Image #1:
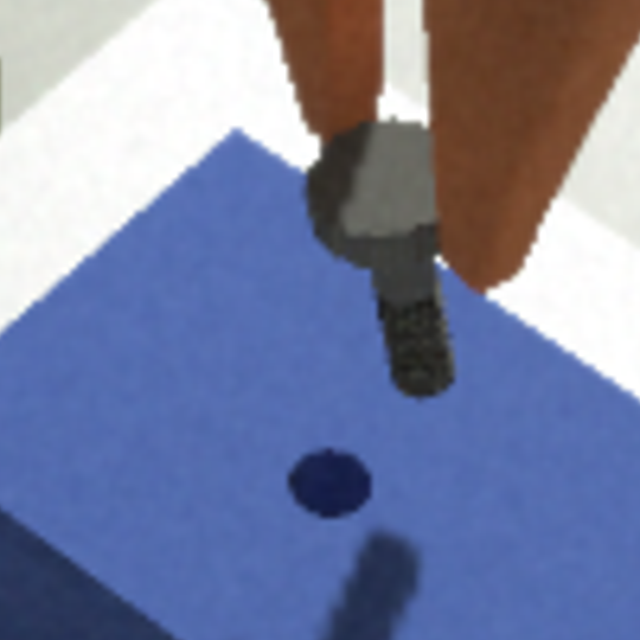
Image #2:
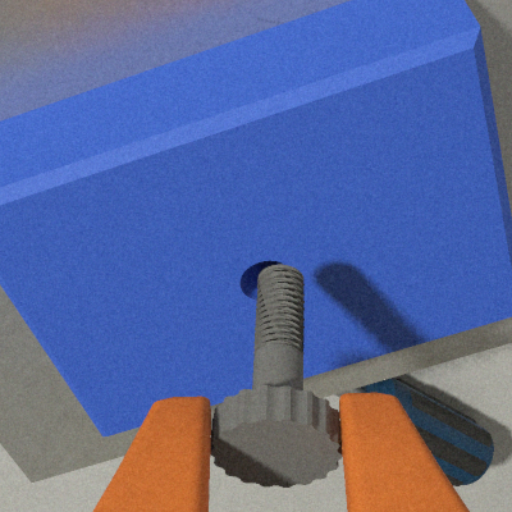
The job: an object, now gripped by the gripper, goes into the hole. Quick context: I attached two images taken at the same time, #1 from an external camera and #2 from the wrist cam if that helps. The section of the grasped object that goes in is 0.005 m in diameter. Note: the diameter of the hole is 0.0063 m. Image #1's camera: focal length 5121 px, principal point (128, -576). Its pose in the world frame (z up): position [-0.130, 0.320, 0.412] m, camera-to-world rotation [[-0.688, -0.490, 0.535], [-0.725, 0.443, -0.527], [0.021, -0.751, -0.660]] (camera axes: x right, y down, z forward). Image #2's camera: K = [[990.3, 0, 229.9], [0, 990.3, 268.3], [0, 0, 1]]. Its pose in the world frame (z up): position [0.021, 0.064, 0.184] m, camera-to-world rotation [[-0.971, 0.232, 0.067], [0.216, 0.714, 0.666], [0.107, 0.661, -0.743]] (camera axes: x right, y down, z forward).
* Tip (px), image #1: (424, 375)
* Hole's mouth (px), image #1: (330, 483)
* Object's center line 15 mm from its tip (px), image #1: (396, 235)
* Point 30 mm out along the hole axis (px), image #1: (350, 223)
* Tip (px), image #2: (281, 278)
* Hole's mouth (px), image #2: (267, 281)
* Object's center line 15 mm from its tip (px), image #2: (277, 398)
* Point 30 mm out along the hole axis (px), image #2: (310, 496)
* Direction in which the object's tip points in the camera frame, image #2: [0.06, -0.75, 0.66]
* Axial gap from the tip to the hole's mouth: 8.1 mm
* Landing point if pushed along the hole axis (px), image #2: (270, 229)
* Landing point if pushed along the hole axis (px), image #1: (418, 443)

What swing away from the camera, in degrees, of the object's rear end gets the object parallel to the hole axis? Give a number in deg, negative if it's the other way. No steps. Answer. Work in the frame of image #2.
-5

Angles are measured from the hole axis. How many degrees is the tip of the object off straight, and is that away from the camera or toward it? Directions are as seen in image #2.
5°, toward the camera

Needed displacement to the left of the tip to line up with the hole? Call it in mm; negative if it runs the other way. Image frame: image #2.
+1.6

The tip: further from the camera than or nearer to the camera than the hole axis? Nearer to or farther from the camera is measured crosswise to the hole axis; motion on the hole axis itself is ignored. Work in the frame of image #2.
Nearer

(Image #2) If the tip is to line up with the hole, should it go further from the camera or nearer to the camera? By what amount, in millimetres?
7.6 mm further

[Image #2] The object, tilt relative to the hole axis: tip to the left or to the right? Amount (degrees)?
10 degrees right

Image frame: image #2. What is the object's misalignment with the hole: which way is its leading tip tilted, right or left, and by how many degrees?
Right, 10 degrees
